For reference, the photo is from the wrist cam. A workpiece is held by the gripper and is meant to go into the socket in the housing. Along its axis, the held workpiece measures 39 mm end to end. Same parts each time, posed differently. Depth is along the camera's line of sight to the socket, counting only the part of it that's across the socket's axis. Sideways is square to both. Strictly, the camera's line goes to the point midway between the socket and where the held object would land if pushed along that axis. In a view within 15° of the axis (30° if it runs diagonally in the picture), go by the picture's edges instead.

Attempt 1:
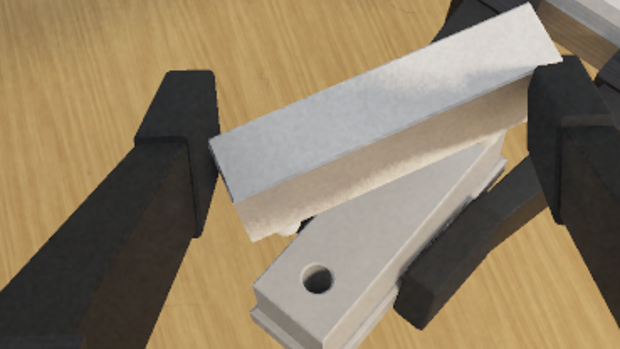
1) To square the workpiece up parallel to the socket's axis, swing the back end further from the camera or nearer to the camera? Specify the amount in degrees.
7 deg further

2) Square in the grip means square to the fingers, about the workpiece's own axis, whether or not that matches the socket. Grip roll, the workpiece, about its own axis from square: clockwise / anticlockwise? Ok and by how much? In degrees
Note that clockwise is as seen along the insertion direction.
23 deg anticlockwise

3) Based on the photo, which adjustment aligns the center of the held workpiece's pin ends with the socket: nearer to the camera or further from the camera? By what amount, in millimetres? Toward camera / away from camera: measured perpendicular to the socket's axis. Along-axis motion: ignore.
0.0 mm

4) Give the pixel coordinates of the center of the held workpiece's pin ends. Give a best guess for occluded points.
(386, 177)

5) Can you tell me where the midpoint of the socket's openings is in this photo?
(384, 201)

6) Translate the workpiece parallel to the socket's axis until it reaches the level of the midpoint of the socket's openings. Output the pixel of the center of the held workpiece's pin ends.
(385, 201)

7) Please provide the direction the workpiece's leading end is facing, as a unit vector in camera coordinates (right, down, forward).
[0.04, 0.38, 0.92]

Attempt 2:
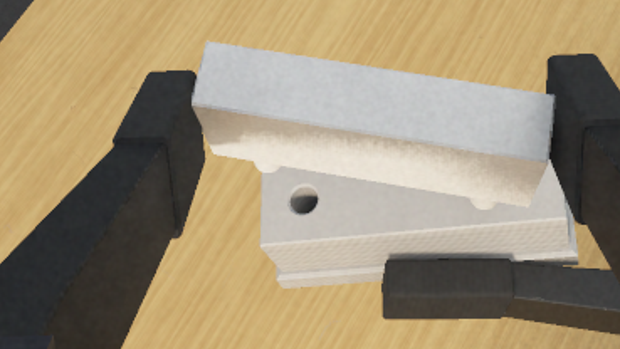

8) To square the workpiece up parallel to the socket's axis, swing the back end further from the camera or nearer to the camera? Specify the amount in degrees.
9 deg further

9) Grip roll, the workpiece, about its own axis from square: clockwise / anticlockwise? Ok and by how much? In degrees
12 deg clockwise

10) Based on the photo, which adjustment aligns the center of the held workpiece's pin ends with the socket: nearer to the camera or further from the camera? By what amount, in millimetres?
1.8 mm nearer

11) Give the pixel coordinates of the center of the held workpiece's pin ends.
(374, 178)

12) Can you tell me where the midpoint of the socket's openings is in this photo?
(406, 189)

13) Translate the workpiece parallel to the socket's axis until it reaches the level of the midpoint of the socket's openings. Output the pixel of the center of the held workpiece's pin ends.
(381, 191)

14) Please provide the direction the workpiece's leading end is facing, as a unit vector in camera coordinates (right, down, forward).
[0.04, 0.38, 0.92]

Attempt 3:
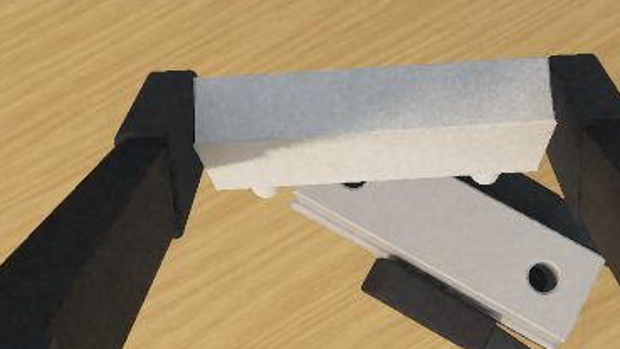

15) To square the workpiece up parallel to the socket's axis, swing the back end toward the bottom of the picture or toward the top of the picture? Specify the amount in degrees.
9 deg down

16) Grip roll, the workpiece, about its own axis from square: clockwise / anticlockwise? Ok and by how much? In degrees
1 deg anticlockwise

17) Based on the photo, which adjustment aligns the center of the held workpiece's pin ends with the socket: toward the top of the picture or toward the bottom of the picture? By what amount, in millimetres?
8.0 mm down

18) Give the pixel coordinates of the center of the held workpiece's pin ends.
(375, 178)

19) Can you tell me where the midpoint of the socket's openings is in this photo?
(447, 224)

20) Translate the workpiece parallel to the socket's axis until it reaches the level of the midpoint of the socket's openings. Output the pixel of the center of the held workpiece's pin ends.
(375, 183)

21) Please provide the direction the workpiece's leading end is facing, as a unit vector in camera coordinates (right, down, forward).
[0.04, 0.38, 0.92]

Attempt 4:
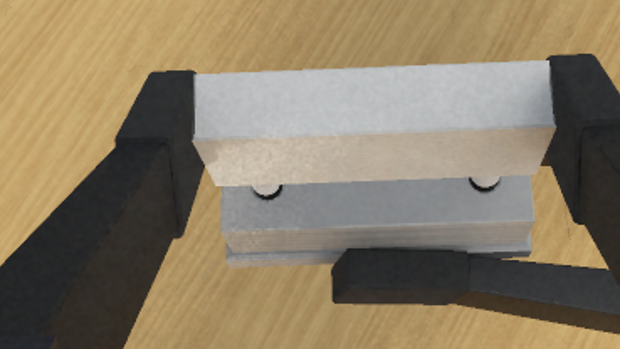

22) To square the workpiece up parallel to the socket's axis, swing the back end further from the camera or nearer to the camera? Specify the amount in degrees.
0 deg

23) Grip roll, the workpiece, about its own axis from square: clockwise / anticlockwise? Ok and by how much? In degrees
0 deg

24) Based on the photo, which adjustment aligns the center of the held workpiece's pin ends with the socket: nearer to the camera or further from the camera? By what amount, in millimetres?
0.0 mm

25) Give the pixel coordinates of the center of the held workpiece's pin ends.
(375, 178)

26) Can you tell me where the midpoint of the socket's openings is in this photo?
(375, 180)

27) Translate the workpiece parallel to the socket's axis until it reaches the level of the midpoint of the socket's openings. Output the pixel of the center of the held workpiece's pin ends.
(375, 180)

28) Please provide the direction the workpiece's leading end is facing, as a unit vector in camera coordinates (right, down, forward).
[0.04, 0.38, 0.92]
